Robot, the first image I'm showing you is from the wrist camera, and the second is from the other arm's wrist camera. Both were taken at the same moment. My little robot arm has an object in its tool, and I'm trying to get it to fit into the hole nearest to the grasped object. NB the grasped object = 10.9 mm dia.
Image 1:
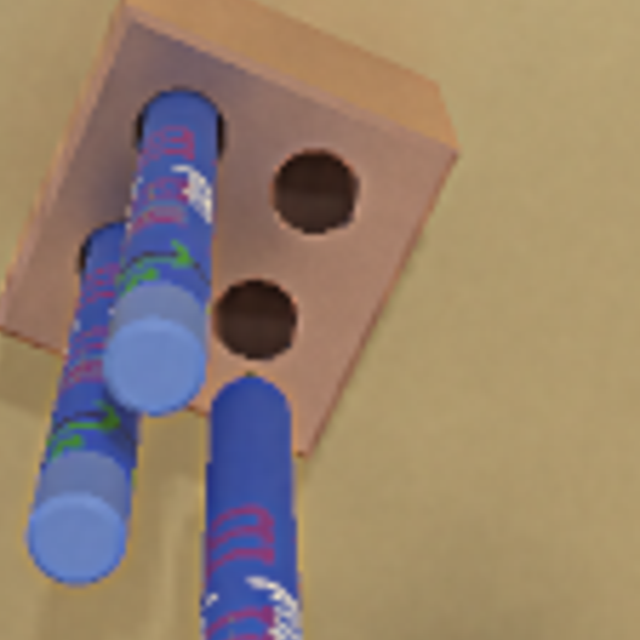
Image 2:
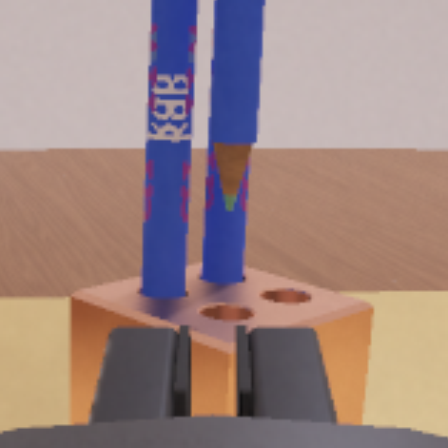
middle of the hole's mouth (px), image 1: [255, 321]
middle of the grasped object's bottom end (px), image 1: [249, 374]
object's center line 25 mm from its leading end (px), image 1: [249, 438]
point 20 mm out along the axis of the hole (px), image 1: [255, 365]
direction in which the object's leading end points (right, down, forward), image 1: [0.01, -0.39, 0.92]
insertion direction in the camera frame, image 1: [0.01, -0.39, 0.92]
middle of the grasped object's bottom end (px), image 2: [229, 211]
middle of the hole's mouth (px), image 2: [227, 311]
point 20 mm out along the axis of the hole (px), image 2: [231, 228]
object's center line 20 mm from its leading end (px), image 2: [233, 124]
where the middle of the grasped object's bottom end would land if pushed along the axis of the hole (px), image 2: [223, 311]
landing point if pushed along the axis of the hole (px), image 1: [249, 320]
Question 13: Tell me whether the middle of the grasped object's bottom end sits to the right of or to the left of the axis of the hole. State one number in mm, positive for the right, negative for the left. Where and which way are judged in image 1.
-0.8
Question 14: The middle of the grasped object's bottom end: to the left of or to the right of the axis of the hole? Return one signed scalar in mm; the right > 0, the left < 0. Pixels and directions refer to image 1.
-0.8
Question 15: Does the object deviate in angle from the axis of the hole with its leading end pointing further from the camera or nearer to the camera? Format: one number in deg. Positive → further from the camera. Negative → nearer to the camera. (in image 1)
0
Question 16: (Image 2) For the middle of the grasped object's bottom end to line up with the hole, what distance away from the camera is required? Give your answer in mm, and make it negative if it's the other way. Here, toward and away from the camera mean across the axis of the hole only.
-0.4
